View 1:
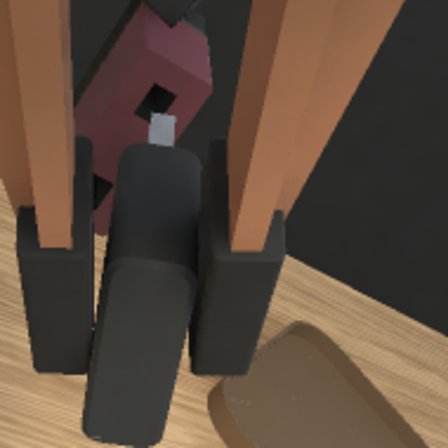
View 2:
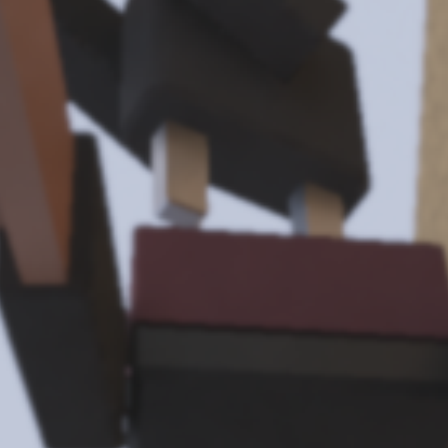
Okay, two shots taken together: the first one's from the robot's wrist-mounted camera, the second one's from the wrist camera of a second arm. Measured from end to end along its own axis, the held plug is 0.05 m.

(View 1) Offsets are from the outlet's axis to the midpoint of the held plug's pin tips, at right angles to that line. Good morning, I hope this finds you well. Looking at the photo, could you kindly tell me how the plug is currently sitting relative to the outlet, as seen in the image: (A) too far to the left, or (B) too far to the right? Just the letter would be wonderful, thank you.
B

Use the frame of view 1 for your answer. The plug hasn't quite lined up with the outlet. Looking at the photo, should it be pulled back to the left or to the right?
It should be pulled back to the left.

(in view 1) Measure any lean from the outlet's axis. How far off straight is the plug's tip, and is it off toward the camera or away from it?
3°, away from the camera

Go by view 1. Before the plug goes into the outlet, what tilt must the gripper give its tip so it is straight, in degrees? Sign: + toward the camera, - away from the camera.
+3°

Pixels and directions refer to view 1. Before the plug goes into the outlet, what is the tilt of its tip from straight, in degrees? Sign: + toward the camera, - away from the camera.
-3°

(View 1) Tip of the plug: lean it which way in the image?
Left

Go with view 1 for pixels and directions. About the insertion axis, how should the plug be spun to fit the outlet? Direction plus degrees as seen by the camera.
CW 24°

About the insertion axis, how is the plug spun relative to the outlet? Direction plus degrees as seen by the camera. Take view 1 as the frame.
CCW 24°

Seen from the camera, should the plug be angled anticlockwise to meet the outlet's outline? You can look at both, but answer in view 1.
No

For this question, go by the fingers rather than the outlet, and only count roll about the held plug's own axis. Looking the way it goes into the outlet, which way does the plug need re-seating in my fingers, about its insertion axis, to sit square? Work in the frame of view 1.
Counterclockwise

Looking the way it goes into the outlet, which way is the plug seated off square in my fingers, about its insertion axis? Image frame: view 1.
Clockwise
